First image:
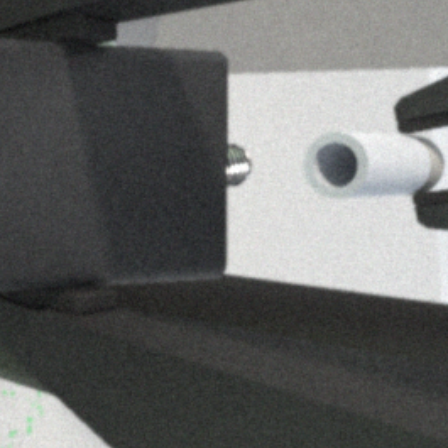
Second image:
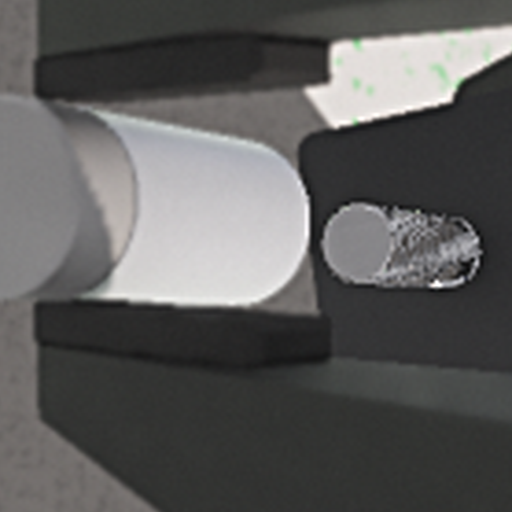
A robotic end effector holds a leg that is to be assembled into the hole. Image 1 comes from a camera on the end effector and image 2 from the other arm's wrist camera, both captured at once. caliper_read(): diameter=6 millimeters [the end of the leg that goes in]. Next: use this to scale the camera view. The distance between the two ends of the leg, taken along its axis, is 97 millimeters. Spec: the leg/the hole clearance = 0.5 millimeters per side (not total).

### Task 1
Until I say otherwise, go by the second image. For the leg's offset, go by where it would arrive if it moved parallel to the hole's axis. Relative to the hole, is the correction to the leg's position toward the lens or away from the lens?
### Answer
Toward the lens
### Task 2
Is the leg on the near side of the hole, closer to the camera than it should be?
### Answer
No
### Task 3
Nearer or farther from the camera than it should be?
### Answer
farther
